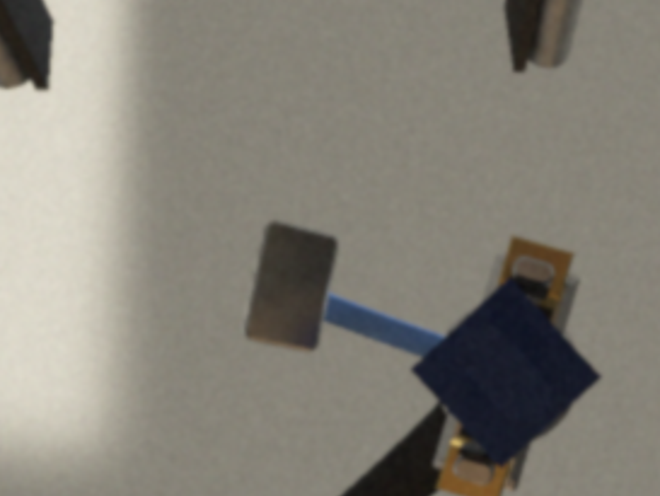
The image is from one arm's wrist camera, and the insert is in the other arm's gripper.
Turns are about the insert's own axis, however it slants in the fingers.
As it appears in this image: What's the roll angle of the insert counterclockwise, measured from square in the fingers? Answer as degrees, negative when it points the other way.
-31

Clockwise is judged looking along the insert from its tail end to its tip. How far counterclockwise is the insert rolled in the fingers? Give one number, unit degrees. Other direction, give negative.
31

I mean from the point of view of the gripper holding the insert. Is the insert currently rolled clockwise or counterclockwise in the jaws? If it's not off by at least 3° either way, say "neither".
Counterclockwise
